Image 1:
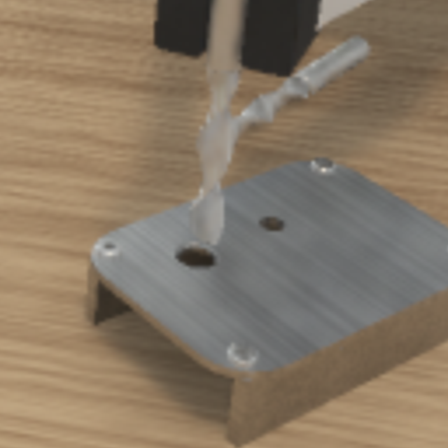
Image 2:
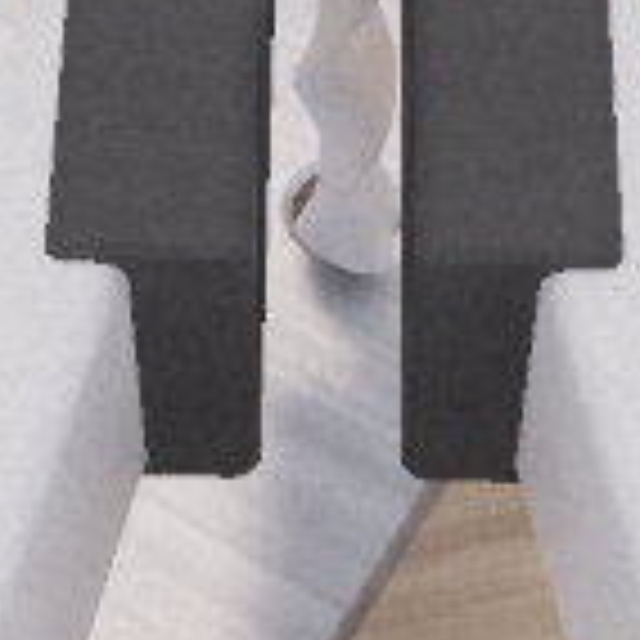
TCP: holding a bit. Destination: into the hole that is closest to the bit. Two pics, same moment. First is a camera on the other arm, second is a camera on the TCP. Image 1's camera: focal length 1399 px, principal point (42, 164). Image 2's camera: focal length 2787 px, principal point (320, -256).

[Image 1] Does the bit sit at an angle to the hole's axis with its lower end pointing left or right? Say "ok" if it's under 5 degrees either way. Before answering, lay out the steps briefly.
Lower end at (204, 235)
30 mm back along its center line: (219, 103)
If it were straight, that would be at (220, 100)
The difference has a component of 0.1 px left
At about 5.54 px/mm, that's 0.1 / 5.54 = 0.0 mm
Its top leans asin(0.0 / 30) = 0° that way
Final answer: ok
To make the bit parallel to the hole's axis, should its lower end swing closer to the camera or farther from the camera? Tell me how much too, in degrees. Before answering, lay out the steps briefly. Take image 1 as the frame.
Lower end at (204, 235)
30 mm back along its center line: (219, 103)
If it were straight, that would be at (220, 100)
The difference has a component of 3.4 px closer to the camera
At about 2.62 px/mm, that's 3.4 / 2.62 = 1.3 mm
Its top leans asin(1.3 / 30) = 2° that way, so its lower end points farther from the camera
Final answer: 2 degrees closer
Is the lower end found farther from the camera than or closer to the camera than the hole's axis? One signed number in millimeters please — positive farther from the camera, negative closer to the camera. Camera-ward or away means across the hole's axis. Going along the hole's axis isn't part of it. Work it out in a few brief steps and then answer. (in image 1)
Image 1: lower end at (204, 235), hole at (197, 255)
Image 2: lower end at (344, 247), hole at (342, 208)
Let g be the gap along the axis, d the offset away from image 1's camera, and s the offset to the right in image 1
s ≈ 0.9 mm
In image 1 it looks 3.9 mm out along the axis: 0.82 g + 0.57 d = 3.9
In image 2 it looks -2.7 mm out along the axis: 0.5 g - 0.83 d - 0.23 s = -2.7
Solving: g = 1.9 mm, d = 4.1 mm
Final answer: 4.1
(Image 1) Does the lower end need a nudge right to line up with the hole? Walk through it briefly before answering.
Lower end at (204, 235), hole at (197, 255)
Gap along the axis ≈ 1.9 mm
Pushed straight in, it lands at (203, 243)
Its miss has a component of 4.8 px right
Scale that way ≈ 5.22 px/mm
Offset = 4.8 / 5.22 = 0.9 mm
Final answer: No
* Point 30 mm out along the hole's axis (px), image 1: (212, 119)
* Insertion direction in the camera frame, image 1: [-0.04, 0.85, 0.52]
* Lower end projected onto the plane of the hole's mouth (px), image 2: (344, 260)
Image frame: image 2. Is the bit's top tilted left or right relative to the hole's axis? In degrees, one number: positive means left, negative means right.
1
